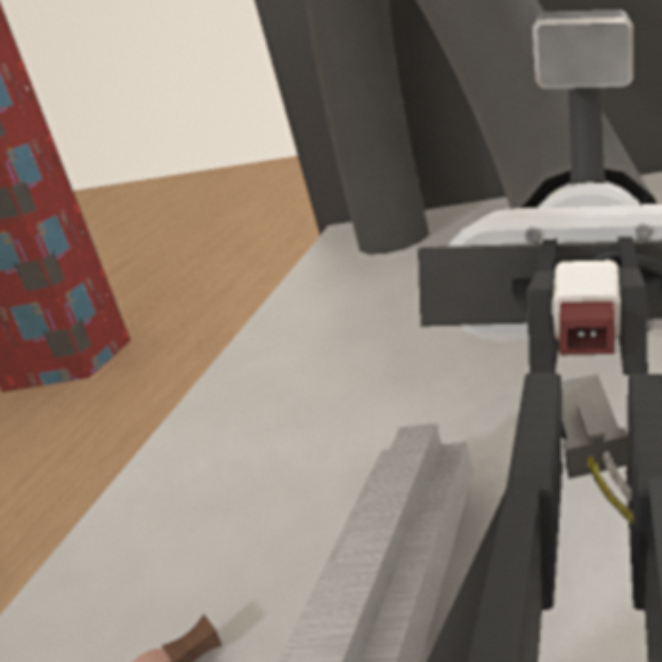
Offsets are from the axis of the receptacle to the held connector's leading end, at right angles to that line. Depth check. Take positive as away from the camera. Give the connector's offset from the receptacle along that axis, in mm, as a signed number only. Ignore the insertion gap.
-4.3
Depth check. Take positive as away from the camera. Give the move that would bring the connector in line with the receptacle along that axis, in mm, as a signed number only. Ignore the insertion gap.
+4.3
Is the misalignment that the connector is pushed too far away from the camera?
No
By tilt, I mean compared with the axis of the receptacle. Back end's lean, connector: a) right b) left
a
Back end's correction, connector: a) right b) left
b
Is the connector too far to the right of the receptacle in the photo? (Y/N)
N
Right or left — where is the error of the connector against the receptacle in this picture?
Left
